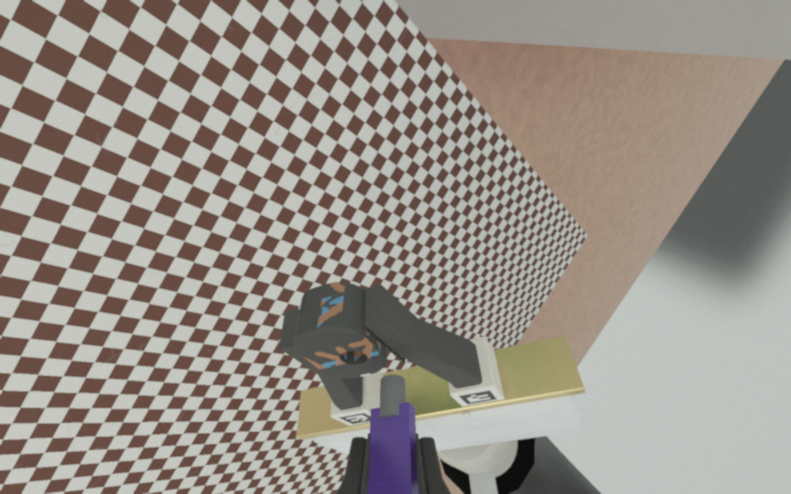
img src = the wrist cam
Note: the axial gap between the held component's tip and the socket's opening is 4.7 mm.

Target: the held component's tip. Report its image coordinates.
(392, 379)
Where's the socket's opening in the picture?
(353, 357)
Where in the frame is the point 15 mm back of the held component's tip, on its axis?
(392, 434)
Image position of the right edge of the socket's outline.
(367, 358)
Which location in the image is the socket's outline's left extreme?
(339, 357)
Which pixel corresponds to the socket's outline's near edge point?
(353, 350)
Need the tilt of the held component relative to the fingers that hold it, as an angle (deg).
45
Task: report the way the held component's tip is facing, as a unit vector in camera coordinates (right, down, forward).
[0.00, -0.71, 0.70]
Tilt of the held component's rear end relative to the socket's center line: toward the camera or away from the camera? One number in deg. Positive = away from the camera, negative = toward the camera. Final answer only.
0
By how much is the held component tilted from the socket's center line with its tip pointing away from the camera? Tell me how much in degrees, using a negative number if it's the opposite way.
0
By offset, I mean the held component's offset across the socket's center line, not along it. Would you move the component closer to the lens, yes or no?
Yes
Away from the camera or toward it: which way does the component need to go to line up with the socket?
toward
